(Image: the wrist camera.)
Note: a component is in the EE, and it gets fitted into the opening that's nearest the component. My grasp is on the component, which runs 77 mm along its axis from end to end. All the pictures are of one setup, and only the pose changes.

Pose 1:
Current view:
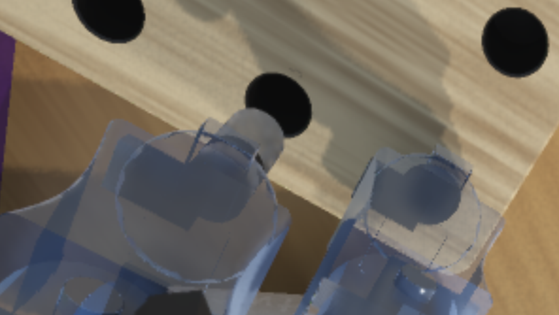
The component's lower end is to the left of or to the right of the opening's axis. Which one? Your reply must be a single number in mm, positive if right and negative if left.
0.1
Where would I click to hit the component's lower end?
[256, 136]
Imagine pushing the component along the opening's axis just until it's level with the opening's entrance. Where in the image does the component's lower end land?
[279, 106]
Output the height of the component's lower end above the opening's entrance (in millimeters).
13.4

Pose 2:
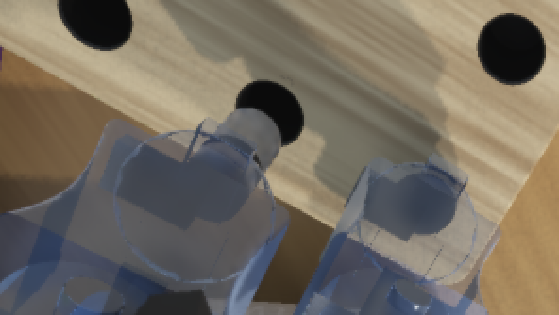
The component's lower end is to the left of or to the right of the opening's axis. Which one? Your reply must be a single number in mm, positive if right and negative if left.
0.0
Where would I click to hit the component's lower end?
[253, 135]
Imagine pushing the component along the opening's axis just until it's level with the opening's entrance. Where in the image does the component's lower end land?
[269, 114]
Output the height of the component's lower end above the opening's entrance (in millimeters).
9.5

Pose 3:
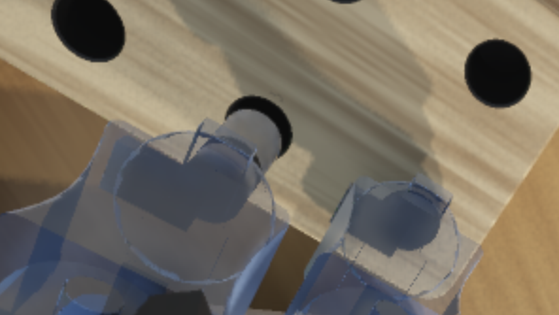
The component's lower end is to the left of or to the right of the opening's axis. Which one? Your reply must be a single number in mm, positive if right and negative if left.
2.6
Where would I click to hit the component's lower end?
[253, 137]
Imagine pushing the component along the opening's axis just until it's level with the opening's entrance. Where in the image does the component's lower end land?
[272, 112]
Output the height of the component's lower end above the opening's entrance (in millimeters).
11.1

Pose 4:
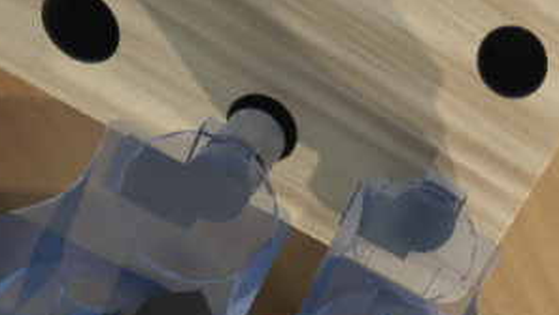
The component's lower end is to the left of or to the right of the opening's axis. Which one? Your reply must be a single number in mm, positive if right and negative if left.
0.0
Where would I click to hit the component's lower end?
[256, 136]
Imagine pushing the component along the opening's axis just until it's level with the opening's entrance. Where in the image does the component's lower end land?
[262, 128]
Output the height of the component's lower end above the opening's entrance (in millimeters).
3.2

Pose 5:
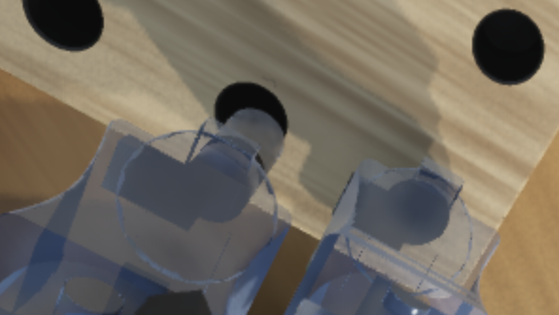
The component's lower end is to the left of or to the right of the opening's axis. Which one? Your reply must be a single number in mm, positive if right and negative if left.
0.3
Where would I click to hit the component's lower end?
[256, 136]
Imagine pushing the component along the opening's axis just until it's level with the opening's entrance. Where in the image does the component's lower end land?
[256, 135]
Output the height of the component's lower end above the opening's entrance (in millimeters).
0.3

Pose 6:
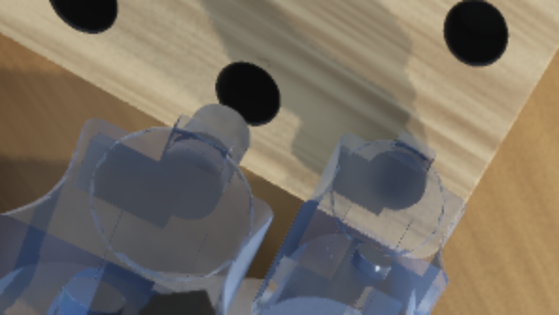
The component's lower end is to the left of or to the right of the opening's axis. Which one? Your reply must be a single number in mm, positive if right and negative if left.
1.9
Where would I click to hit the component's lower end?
[221, 131]
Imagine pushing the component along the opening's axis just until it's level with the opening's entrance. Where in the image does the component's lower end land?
[259, 88]
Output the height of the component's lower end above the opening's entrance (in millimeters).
20.4

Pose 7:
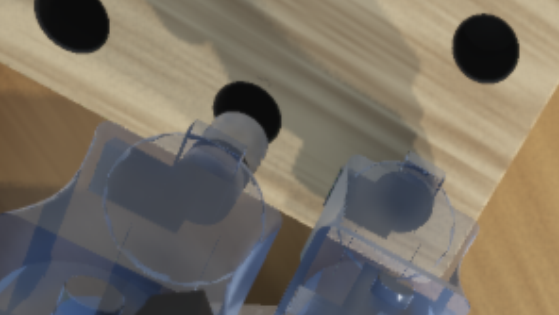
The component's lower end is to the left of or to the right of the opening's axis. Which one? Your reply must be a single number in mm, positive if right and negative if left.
1.6
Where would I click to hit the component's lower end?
[239, 139]
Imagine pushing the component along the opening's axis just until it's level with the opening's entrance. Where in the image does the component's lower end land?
[257, 114]
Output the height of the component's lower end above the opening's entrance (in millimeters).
11.7

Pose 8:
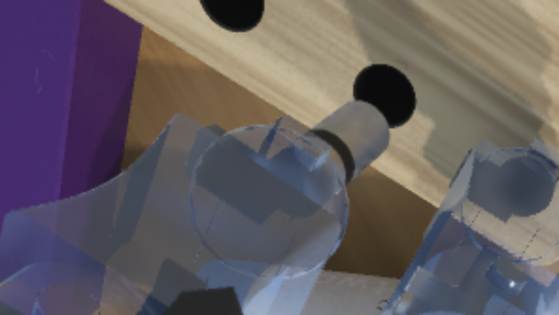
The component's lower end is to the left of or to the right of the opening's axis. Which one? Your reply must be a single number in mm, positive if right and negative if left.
2.7
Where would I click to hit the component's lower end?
[364, 128]
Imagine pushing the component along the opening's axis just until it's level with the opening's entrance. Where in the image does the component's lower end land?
[400, 84]
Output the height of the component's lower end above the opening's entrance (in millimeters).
20.7
